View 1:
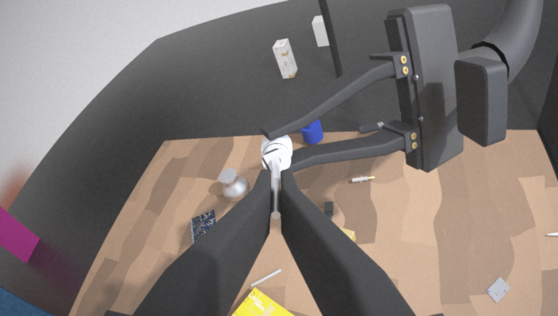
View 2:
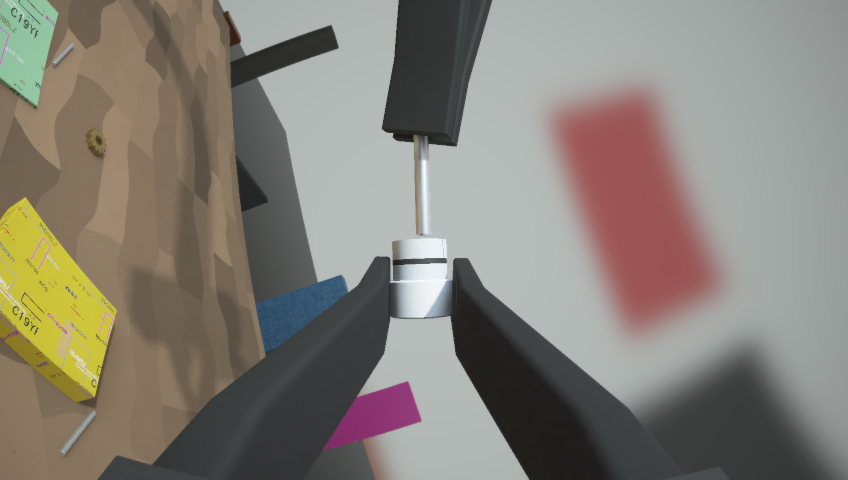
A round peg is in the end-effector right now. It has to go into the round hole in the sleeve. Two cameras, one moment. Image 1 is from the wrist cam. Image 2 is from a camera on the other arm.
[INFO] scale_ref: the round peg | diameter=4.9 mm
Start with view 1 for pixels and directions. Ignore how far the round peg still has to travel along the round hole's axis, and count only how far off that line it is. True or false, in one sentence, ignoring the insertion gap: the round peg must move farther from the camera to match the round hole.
True, it must move farther from the camera.
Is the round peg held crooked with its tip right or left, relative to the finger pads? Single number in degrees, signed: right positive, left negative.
-0.4
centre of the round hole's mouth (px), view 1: [276, 161]
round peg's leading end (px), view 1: [275, 160]
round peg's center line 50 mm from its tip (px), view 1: [275, 211]
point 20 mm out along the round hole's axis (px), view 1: [276, 178]
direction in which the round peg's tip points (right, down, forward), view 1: [-0.01, -0.46, 0.89]
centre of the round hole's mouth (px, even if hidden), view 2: [418, 241]
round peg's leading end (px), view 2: [423, 235]
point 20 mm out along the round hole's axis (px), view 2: [416, 180]
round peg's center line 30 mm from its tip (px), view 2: [421, 145]
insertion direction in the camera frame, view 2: [0.04, 1.00, -0.07]
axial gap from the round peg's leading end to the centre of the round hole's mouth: 1.8 mm
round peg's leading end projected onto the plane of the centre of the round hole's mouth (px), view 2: [423, 240]
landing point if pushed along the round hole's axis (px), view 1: [275, 158]
